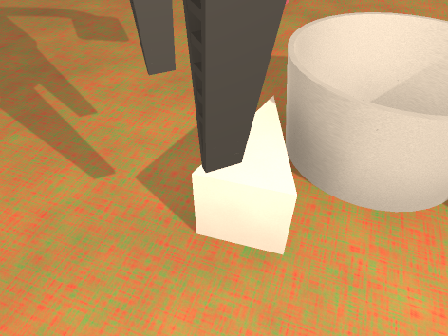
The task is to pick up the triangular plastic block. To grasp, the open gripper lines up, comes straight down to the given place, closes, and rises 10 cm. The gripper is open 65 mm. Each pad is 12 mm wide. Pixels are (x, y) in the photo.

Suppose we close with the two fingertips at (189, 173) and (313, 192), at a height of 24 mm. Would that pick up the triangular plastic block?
Yes.
